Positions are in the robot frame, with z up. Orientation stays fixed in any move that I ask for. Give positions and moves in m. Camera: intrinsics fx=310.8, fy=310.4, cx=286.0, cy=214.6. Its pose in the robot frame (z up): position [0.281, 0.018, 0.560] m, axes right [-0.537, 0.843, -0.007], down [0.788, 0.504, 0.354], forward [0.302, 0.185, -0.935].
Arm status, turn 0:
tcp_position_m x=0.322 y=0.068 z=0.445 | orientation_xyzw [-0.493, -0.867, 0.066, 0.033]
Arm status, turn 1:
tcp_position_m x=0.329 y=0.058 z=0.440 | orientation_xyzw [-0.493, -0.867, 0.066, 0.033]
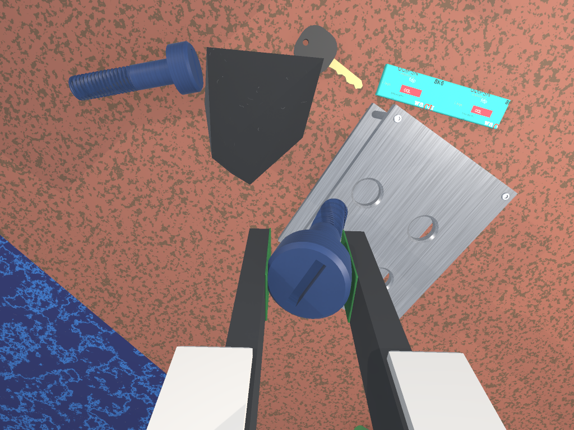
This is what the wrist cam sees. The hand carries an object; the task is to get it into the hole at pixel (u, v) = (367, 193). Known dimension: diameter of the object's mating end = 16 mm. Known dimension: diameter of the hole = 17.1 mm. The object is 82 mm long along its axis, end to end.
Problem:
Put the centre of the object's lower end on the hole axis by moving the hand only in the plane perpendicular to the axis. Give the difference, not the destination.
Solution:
x=-0.017 y=0.015 z=0.000
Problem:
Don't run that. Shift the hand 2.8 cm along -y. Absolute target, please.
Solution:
x=0.329 y=0.030 z=0.440
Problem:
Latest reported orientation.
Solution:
[-0.493, -0.867, 0.066, 0.033]
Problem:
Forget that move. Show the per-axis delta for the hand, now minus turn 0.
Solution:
x=0.007 y=-0.010 z=-0.005
